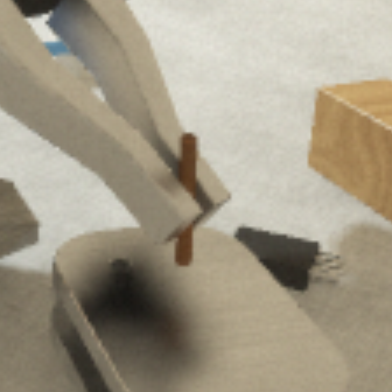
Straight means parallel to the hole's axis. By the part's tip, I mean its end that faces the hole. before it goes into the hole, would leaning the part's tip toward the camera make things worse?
no
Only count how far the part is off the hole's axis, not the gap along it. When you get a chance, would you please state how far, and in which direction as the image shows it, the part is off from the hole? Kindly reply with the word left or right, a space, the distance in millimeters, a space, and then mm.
right 16 mm
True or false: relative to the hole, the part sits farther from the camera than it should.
False
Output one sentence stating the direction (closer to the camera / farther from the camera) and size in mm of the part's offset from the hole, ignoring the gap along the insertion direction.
The part is 10 mm closer to the camera.
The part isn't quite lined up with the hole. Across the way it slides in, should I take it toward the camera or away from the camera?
away
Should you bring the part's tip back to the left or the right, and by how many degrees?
The left, 2.8°
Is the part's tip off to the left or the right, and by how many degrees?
The right, 2.8°
